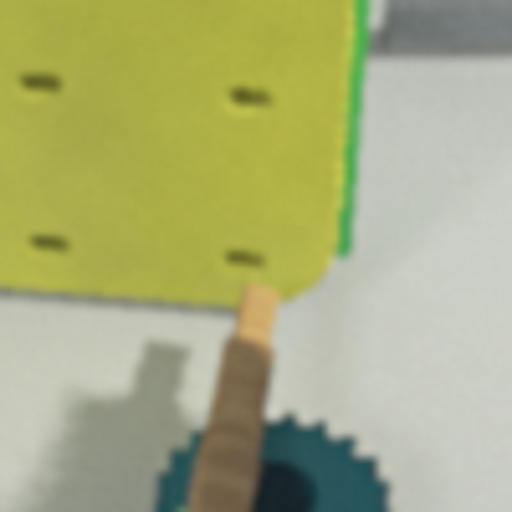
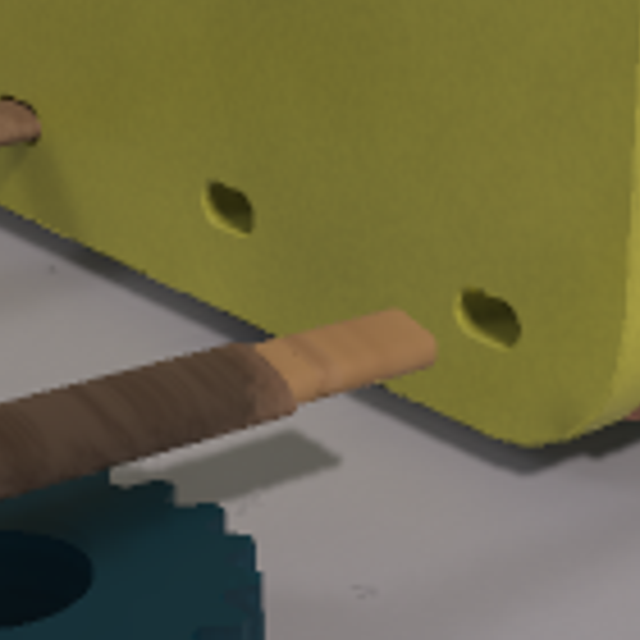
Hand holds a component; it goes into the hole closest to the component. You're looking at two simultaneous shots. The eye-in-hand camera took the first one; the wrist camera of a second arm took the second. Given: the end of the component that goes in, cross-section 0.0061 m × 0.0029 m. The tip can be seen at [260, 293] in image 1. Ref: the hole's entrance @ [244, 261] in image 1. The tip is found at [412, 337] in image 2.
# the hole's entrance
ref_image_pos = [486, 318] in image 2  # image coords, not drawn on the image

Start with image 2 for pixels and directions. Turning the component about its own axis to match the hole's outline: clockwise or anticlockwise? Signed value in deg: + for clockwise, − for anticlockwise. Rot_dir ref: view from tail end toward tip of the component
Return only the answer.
-13
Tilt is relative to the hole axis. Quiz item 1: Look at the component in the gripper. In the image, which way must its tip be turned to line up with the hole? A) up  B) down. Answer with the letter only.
A
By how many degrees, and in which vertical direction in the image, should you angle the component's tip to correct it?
2° up
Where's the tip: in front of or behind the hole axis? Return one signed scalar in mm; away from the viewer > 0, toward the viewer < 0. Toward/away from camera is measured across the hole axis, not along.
-4.5
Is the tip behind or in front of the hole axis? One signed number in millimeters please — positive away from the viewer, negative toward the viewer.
-4.5
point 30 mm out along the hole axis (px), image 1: [224, 380]
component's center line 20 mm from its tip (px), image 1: [245, 372]
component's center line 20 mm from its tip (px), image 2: [188, 398]
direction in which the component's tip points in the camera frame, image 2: [0.72, -0.21, 0.66]
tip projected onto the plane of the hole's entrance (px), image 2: [520, 302]
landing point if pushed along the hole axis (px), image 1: [266, 251]
